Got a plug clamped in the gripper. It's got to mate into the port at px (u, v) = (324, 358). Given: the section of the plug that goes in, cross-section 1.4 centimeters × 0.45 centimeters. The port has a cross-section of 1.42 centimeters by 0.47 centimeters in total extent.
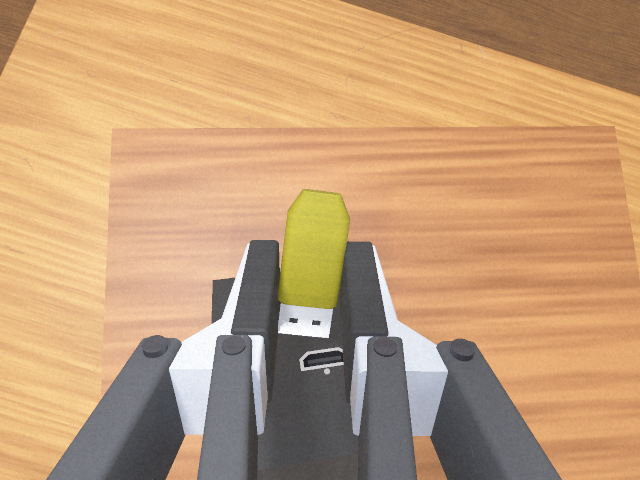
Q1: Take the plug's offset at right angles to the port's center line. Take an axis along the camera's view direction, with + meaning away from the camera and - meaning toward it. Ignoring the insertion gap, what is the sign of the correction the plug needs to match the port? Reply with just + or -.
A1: +
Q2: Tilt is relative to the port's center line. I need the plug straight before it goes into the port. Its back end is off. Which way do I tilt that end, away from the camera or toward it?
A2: Toward the camera.
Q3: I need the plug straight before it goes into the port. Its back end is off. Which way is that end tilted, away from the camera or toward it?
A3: Away from the camera.
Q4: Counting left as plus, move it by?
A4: -6.1 mm
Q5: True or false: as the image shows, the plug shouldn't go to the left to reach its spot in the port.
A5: True
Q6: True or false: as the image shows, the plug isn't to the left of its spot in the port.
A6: False
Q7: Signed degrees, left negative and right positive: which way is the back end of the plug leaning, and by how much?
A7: +10°
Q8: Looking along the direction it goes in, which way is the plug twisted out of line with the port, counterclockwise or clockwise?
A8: It's twisted 7° clockwise out of line.
